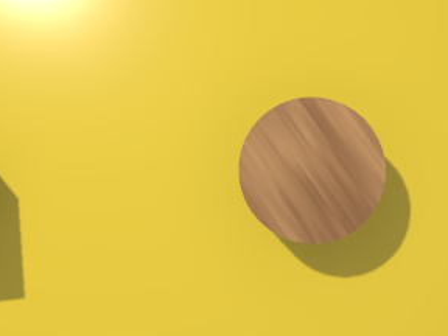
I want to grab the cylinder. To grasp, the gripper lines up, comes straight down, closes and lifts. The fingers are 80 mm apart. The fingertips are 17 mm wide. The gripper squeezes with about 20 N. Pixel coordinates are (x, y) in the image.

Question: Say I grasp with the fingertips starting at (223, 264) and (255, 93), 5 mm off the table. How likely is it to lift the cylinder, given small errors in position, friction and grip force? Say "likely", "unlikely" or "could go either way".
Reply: unlikely
